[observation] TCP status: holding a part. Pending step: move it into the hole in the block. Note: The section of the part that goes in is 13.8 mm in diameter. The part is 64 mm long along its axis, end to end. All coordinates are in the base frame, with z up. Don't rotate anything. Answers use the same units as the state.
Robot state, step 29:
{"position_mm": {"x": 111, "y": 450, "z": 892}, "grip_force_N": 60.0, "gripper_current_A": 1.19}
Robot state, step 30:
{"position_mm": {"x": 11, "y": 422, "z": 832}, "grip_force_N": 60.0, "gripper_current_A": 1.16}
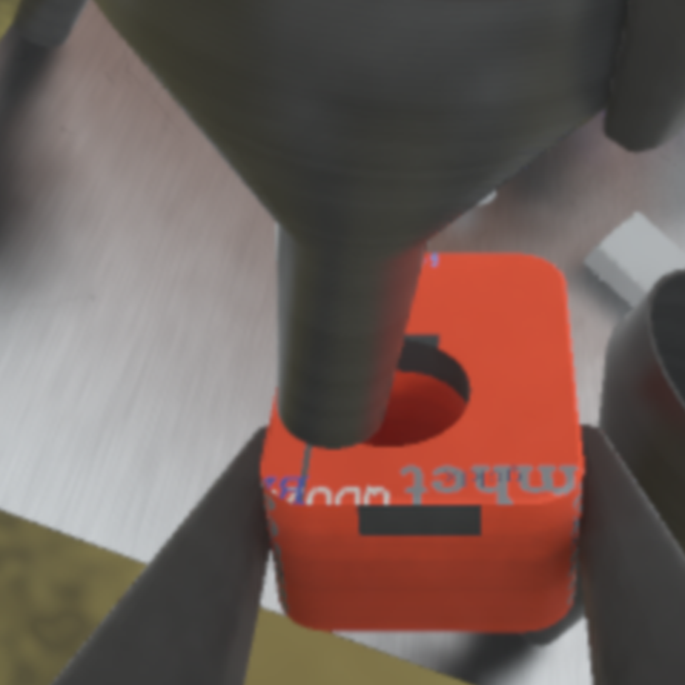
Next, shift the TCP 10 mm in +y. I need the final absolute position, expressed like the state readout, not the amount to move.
{"x": 11, "y": 432, "z": 832}
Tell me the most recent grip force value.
60.0 N
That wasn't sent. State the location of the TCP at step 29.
{"x": 111, "y": 450, "z": 892}
